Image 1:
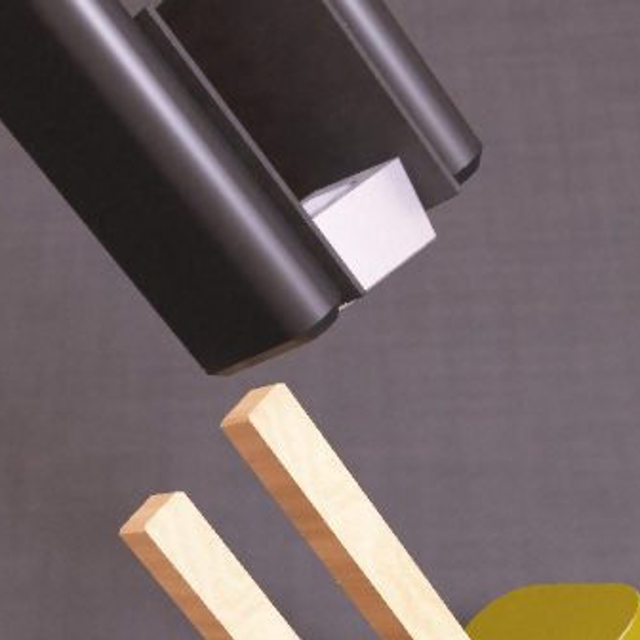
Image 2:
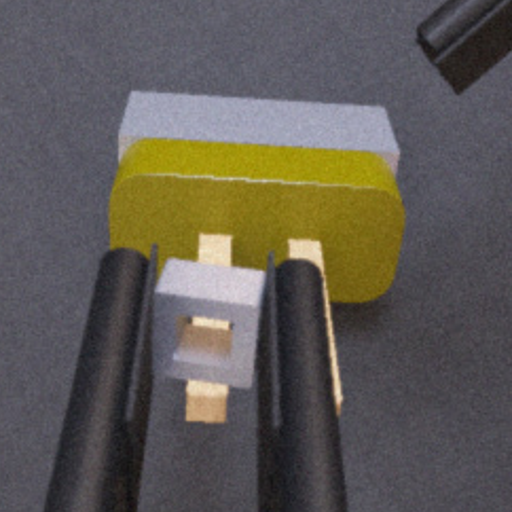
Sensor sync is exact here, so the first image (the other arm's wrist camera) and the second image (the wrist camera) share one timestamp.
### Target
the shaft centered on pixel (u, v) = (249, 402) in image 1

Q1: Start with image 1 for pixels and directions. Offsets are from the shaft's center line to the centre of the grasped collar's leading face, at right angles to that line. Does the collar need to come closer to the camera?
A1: No.
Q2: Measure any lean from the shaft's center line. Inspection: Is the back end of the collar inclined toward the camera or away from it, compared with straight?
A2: The back end is inclined 4.0° away from the camera.
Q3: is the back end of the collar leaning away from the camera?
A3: yes
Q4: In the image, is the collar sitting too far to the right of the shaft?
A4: Yes
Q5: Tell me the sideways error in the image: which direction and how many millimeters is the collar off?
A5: Right, 17.7 mm
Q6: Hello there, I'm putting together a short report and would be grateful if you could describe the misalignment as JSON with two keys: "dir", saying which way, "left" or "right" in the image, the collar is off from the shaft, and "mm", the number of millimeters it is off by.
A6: {"dir": "right", "mm": 17.7}
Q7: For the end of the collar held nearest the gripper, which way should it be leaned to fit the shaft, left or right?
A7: left
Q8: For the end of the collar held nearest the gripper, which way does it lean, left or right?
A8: right
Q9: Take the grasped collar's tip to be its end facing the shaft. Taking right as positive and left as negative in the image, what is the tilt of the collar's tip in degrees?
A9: -7.0°
